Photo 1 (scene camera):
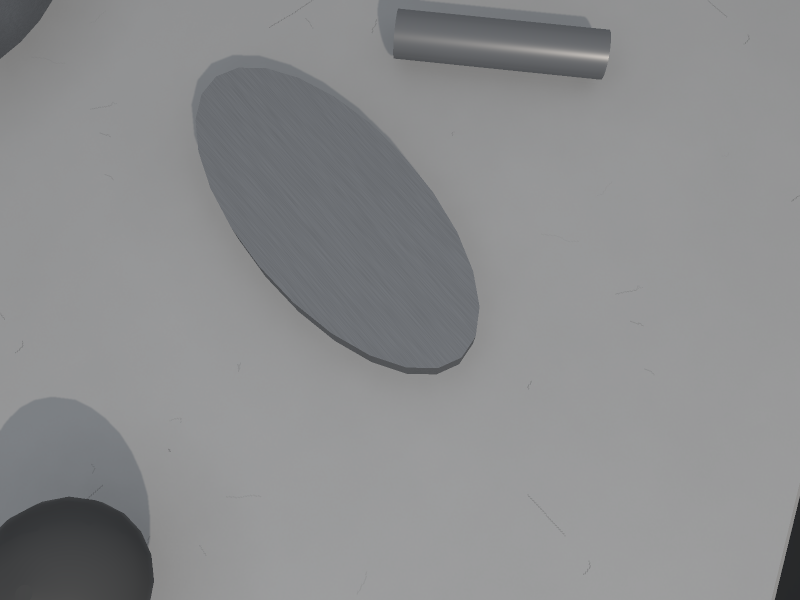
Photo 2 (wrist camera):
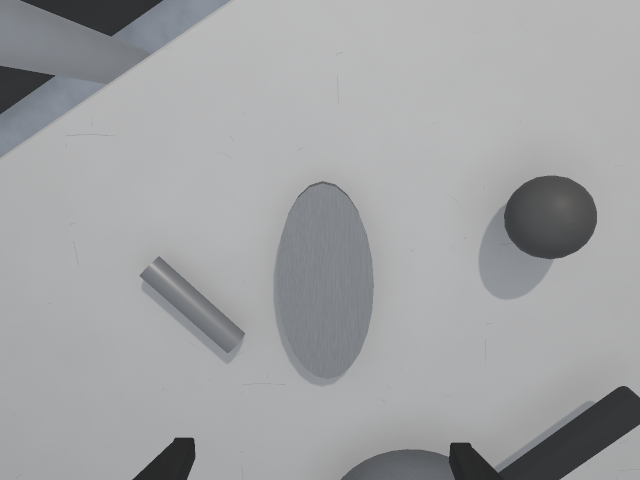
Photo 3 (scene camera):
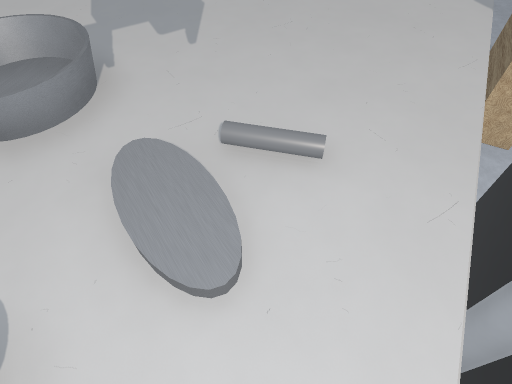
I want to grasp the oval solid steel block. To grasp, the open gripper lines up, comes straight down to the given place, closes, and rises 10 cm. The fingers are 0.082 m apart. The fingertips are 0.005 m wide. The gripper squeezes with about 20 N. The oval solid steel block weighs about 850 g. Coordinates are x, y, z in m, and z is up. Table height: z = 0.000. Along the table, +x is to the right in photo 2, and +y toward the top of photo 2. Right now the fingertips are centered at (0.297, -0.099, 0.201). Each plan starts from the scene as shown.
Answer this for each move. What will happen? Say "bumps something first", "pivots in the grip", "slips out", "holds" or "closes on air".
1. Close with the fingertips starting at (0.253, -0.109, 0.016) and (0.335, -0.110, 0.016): closes on air
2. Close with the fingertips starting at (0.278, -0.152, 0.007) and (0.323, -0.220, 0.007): bumps something first
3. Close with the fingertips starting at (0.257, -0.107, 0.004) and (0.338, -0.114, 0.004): holds
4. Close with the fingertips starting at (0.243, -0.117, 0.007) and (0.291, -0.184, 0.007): bumps something first
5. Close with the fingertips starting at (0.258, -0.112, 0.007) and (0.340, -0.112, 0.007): holds
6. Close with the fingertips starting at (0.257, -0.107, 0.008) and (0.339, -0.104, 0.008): holds
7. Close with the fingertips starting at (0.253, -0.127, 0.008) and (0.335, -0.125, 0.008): holds
